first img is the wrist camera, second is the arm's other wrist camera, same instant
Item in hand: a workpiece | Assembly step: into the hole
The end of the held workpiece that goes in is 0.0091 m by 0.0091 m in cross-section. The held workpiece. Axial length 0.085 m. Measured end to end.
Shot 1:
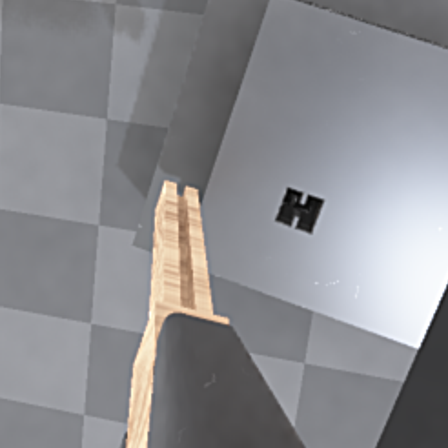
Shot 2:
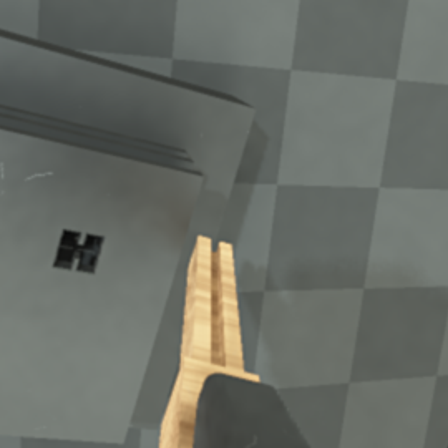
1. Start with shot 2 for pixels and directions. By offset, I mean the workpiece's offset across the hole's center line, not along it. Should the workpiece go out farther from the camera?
No
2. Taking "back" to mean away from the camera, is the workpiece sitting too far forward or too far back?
too far back
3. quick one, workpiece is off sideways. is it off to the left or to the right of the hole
to the right
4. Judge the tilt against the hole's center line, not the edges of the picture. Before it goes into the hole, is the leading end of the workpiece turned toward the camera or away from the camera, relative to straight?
away
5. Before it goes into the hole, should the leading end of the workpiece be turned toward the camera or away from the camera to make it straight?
toward
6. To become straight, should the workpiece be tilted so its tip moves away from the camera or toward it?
It should be tilted so its tip moves toward the camera.
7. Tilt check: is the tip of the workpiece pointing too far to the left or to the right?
right
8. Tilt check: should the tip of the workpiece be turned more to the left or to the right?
left
